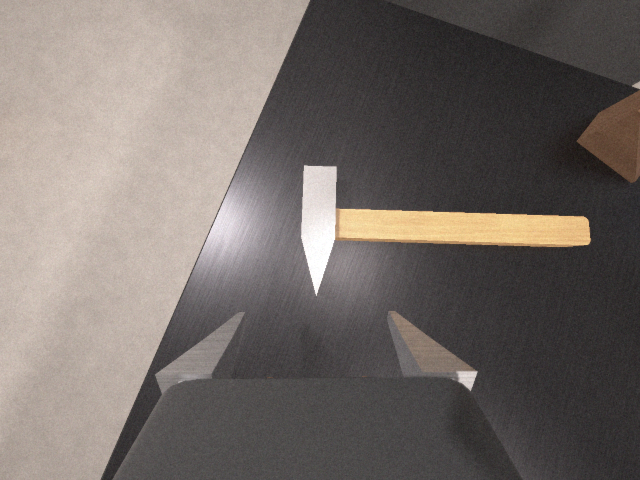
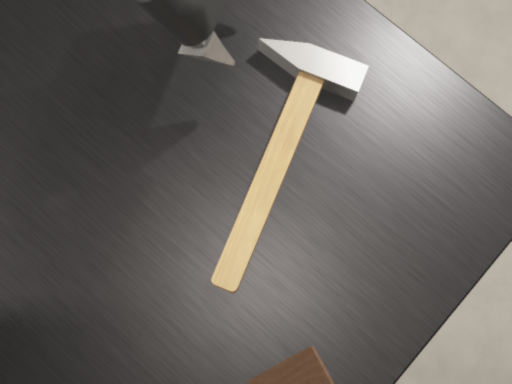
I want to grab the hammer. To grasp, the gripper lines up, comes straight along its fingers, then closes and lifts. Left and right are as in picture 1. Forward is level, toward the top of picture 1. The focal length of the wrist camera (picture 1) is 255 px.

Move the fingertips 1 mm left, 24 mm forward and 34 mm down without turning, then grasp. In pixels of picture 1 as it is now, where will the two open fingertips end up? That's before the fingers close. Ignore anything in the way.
(258, 272) and (372, 272)

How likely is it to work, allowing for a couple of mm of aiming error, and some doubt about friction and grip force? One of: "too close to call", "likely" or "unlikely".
too close to call
